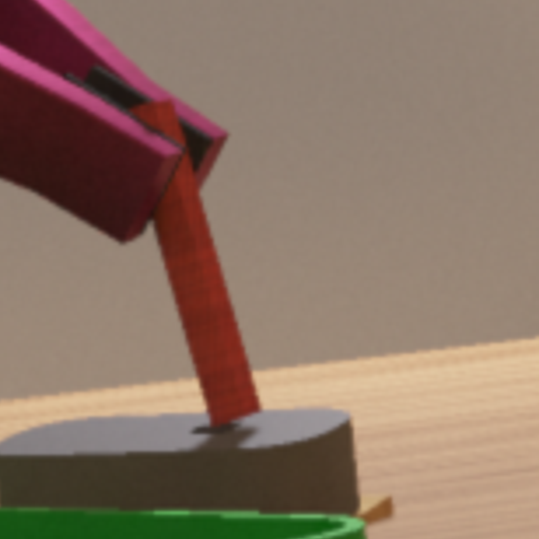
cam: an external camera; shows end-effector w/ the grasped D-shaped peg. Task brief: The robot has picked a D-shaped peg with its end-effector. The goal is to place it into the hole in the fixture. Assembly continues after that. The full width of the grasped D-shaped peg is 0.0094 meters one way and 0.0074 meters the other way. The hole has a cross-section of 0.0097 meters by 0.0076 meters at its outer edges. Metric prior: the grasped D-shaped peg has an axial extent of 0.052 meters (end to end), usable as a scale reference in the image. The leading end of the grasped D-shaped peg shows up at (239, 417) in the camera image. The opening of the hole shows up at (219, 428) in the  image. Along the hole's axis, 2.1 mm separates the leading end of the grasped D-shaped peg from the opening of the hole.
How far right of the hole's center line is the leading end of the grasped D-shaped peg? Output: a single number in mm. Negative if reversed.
3
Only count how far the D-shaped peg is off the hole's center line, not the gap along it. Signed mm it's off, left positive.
-3 mm
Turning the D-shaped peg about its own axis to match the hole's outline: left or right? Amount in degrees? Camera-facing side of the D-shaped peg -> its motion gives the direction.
Hard to tell from this view: probably between 14 deg left and 14 deg right. I'd look again from closer, or from another side.
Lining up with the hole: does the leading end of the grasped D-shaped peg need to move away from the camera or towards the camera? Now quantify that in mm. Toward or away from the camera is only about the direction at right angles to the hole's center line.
Unclear from this view: somewhere between 2 mm away and 16 mm away. I'd look again from closer, or from another side.
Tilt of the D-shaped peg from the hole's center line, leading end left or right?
Right
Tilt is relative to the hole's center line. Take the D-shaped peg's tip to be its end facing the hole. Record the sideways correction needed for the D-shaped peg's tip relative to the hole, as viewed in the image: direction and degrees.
Left, 10°
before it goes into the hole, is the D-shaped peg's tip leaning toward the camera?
yes
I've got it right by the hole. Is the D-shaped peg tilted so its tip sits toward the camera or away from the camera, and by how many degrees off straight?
Tip toward the camera, 8°
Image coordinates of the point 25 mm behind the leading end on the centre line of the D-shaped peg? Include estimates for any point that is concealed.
(195, 268)
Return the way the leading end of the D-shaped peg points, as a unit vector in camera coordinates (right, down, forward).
[0.29, 0.95, 0.13]
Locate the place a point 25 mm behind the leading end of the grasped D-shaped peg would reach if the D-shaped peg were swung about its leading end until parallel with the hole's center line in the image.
(222, 263)
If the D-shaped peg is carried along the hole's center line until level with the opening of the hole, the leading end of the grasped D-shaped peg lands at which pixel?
(240, 430)
